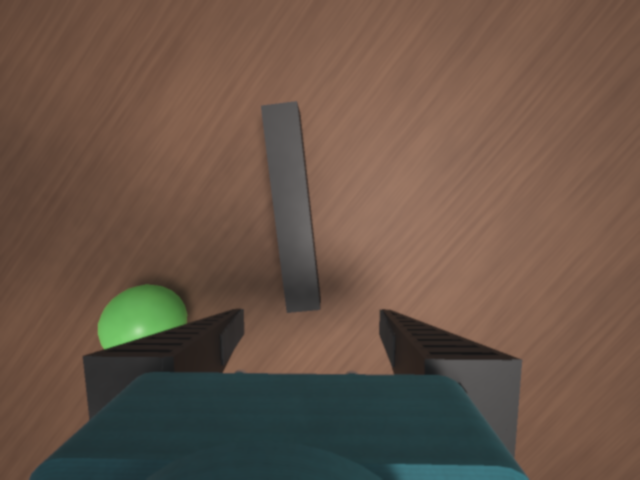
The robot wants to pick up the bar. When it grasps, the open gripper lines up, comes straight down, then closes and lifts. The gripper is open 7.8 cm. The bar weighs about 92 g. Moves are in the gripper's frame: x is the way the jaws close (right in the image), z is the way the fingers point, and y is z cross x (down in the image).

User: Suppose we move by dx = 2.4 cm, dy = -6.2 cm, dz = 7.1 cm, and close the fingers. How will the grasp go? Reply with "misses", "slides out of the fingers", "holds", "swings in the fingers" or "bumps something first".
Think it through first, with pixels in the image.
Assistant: Open fingertips: (296, 211) and (395, 210)
Their height above the table: 0.7 cm
Way in: a finger hits the bar at (292, 221).
Answer: bumps something first

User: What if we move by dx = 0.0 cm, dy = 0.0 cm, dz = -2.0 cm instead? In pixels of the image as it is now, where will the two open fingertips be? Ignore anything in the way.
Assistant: (233, 336) and (386, 337)

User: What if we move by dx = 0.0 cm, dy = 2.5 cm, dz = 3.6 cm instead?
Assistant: (259, 335) and (369, 335)

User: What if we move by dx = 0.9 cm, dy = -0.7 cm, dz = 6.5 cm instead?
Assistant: (278, 281) and (376, 281)

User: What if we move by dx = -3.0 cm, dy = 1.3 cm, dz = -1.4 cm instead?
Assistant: (183, 354) and (326, 355)

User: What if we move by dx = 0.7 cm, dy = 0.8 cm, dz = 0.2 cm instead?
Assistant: (258, 332) and (391, 332)

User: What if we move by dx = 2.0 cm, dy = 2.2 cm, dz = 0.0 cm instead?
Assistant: (280, 357) and (413, 358)

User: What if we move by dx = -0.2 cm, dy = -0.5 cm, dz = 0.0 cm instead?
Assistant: (241, 313) and (376, 313)

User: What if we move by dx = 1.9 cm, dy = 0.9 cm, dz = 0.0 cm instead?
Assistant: (278, 336) and (412, 337)
